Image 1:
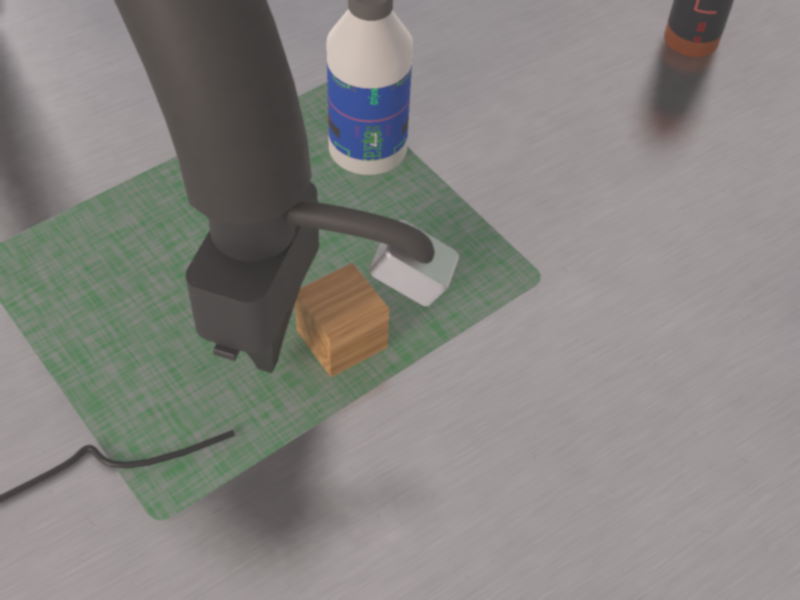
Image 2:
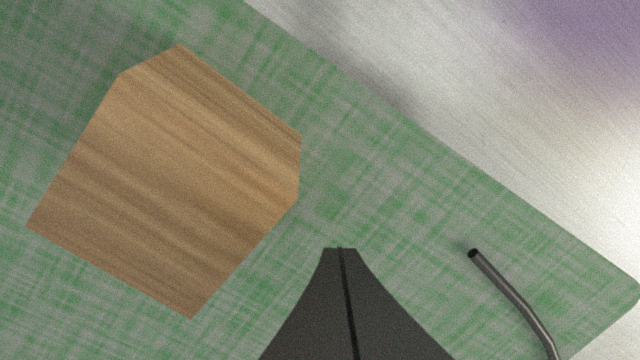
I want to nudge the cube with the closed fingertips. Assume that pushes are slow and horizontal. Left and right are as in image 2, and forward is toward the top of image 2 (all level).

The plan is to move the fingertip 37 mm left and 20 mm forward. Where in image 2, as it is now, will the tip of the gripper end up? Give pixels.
(218, 205)

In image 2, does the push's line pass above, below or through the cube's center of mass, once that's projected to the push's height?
Below it

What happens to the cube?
It slides, and turns clockwise by about 25° (seen from above).
